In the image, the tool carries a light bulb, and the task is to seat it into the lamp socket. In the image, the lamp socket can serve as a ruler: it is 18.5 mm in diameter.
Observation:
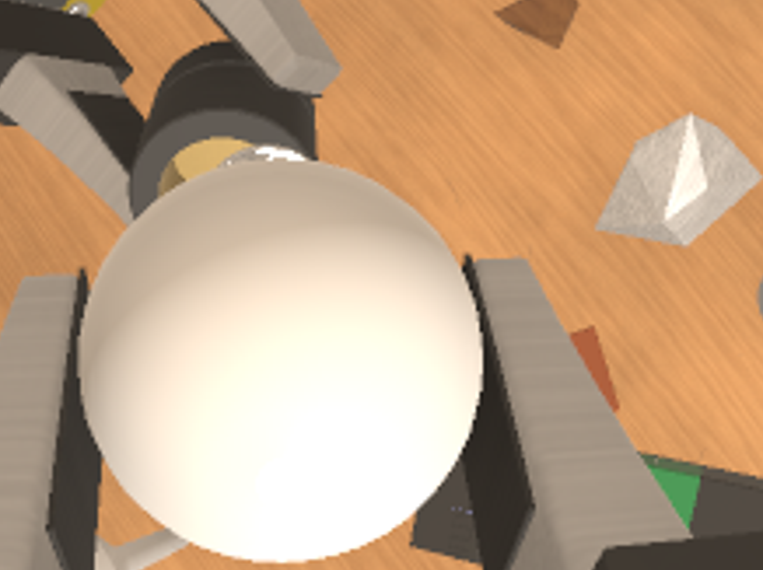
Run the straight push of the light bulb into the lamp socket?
No. Swing the light bulb's tail end 2° left and 7° away from the camera, pivoting on its leading end. Move the light bulb 5.8 mm left and 6.4 mm away from the camera. Then push it straight in.
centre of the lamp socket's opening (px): (223, 197)
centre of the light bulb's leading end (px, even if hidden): (266, 204)
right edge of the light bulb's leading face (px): (326, 209)
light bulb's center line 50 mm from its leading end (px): (287, 435)
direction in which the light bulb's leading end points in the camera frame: [0.00, -0.51, 0.86]
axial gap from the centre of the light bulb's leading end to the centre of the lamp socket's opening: 13.0 mm
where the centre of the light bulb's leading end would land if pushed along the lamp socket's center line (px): (268, 160)
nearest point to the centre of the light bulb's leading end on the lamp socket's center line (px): (217, 244)
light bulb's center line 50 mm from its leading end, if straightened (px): (253, 491)
